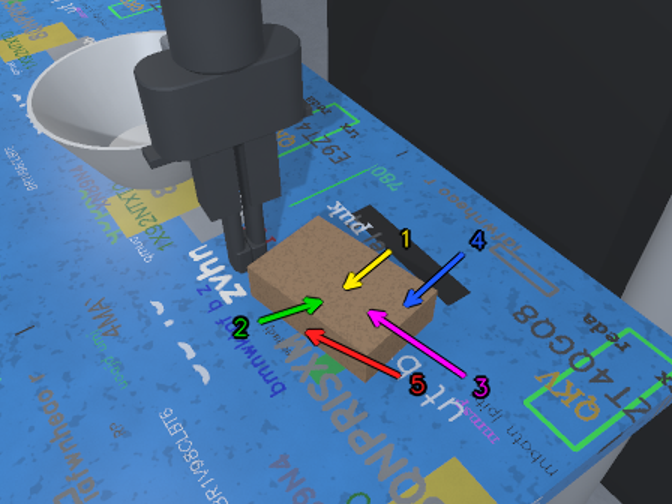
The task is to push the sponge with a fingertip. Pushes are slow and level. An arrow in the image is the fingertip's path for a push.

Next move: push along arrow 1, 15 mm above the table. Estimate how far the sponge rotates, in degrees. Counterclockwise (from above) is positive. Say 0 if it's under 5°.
0
